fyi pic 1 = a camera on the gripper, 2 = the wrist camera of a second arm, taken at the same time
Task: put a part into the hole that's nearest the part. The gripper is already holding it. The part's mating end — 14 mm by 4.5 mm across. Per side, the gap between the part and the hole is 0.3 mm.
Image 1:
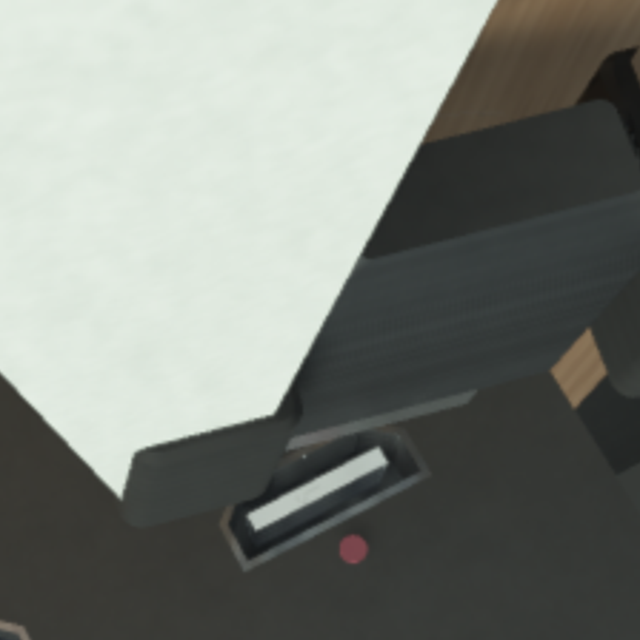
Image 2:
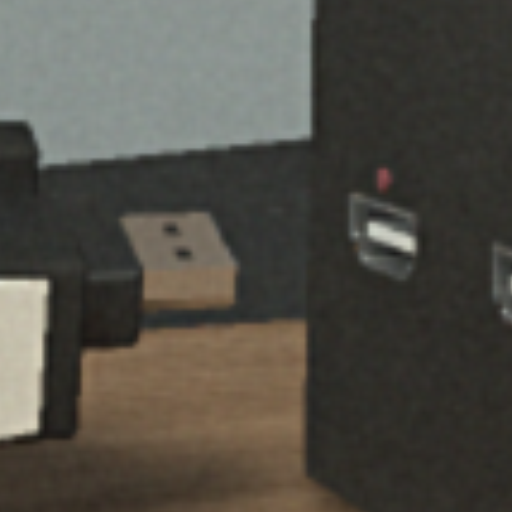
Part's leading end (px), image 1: [357, 399]
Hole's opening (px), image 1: [317, 486]
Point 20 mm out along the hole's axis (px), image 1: [326, 428]
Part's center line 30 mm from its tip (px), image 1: [455, 232]
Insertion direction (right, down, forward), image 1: [0.12, 0.28, 0.95]
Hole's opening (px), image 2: [383, 238]
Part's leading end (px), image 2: [221, 262]
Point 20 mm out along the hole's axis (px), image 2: [177, 253]
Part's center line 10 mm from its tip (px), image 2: [112, 267]
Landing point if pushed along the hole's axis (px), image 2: [369, 251]
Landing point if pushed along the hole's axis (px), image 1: [347, 444]
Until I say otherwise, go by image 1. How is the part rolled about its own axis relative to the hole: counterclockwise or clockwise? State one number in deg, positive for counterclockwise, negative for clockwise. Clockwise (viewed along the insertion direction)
-11
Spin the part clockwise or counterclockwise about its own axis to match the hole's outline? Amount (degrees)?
Counterclockwise, 11°
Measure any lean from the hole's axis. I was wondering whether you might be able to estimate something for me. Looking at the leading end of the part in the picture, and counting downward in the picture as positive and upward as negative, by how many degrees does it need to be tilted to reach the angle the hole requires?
-3°
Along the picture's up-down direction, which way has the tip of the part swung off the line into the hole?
Downward
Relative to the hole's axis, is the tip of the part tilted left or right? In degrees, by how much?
Left, 7°
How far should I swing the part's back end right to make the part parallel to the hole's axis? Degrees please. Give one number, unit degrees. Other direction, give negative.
-7
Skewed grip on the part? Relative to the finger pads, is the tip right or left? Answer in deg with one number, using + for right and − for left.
0
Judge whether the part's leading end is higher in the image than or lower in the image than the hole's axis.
Higher
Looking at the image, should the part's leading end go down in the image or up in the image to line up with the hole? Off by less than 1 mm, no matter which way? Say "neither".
Down
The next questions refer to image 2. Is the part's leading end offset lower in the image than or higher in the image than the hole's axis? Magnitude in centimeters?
Lower, 0.12 cm
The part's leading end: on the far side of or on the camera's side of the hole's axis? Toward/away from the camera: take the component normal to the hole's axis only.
Far side
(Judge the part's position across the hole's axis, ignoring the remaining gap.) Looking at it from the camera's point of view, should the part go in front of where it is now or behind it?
front
